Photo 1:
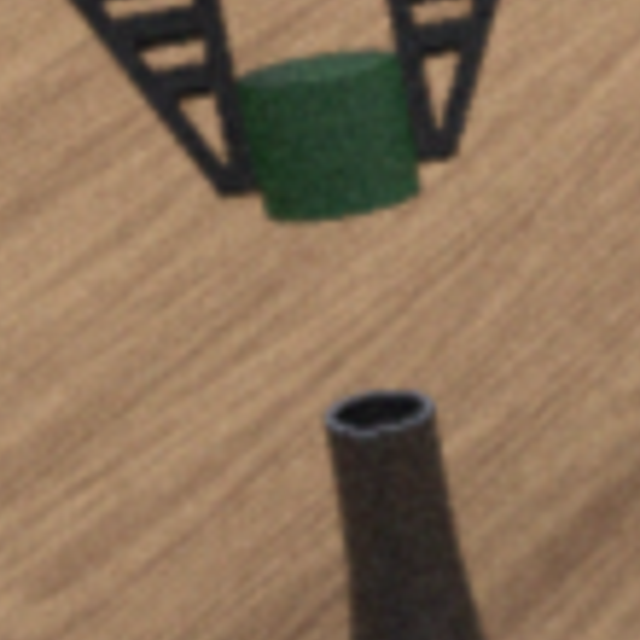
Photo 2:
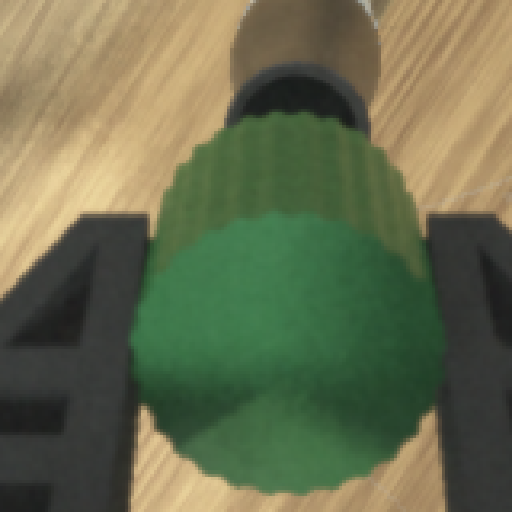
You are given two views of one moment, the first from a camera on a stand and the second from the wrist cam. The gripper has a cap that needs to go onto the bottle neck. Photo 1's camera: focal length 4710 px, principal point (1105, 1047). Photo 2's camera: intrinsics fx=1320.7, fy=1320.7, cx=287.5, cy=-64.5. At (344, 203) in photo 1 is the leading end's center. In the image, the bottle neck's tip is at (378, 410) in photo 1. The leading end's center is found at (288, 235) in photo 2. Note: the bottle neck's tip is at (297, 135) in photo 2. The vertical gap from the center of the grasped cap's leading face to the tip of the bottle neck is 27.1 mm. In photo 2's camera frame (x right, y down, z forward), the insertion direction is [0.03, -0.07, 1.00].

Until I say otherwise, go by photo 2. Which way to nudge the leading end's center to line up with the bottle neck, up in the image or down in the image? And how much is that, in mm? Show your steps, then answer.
Leading end at (288, 235), bottle neck at (297, 135)
Gap along the axis ≈ 27.1 mm
Pushed straight on, it lands at (296, 152)
Its miss has a component of 16.5 px down in the image
Scale that way ≈ 10.3 px/mm
Offset = 16.5 / 10.3 = 1.6 mm
So: 1.6 mm up
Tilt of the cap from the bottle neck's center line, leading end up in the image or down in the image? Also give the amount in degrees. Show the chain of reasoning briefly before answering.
Leading end at (288, 235)
10 mm back along its center line: (288, 301)
If it were straight, that would be at (283, 279)
The difference has a component of 23.1 px down in the image
At about 14.41 px/mm, that's 23.1 / 14.41 = 1.6 mm
Its back end leans asin(1.6 / 10) = 9° that way, so its leading end points up in the image
So: 9° up
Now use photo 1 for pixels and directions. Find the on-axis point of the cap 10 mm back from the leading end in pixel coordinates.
(328, 123)
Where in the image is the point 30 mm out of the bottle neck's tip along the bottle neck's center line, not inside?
(341, 185)
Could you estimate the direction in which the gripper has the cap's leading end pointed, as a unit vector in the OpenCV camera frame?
[0.14, 0.91, 0.38]
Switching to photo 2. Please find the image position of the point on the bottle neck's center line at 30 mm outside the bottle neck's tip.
(287, 226)
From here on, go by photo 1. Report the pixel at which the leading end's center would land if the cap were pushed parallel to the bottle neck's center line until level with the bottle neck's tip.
(378, 405)
